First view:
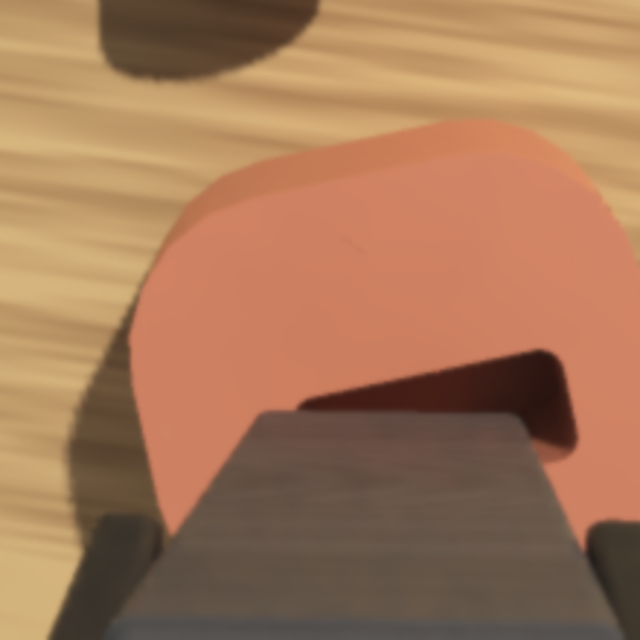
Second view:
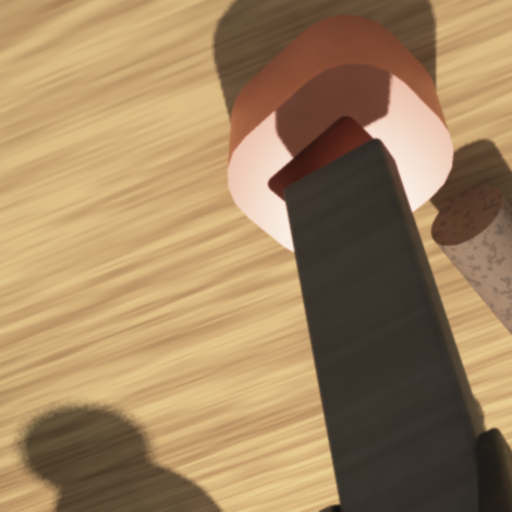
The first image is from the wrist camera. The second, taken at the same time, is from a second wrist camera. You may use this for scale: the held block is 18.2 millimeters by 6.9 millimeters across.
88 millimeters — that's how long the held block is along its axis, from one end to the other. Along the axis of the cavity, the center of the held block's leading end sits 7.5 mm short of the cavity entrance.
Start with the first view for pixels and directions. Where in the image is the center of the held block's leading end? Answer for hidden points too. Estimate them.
(388, 462)
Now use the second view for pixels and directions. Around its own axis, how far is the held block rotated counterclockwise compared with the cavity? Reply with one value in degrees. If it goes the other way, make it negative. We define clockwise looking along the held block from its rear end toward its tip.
-13
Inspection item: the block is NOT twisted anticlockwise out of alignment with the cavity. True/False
True
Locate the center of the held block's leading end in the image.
(338, 174)
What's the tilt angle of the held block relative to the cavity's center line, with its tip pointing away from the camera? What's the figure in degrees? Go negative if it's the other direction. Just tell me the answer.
-7
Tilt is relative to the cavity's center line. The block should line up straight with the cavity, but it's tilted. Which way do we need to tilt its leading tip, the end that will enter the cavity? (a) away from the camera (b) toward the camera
a
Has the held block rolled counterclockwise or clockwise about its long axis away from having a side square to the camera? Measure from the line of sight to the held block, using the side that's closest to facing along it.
counterclockwise
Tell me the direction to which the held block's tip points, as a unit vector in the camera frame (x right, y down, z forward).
[-0.20, -0.65, 0.73]
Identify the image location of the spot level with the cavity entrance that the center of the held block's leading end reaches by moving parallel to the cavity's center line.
(336, 151)
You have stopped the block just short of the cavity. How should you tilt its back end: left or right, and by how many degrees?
Left, 5°
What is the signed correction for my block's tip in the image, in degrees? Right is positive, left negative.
5°
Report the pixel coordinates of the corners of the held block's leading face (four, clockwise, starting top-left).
(286, 188), (375, 138), (390, 160), (303, 208)
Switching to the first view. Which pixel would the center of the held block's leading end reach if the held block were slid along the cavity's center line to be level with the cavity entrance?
(386, 436)
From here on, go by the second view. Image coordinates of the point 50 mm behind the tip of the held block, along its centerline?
(398, 410)
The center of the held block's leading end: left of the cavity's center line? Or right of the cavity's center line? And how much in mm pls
right, 3 mm
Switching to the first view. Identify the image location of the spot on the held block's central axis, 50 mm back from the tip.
(378, 568)
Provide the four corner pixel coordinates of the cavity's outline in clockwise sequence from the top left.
(287, 402), (559, 344), (583, 456), (311, 513)
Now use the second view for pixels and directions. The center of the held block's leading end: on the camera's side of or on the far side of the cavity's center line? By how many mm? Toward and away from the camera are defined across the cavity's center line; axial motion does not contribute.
camera's side, 2 mm
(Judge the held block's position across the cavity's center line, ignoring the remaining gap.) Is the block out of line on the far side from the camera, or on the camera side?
On the camera side, 2 mm.
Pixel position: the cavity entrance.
(320, 163)
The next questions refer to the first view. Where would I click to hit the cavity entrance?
(435, 429)
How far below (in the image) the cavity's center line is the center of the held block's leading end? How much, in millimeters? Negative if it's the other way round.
1
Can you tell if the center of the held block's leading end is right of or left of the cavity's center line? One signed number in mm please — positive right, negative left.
-3
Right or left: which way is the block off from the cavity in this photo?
It's off to the left.
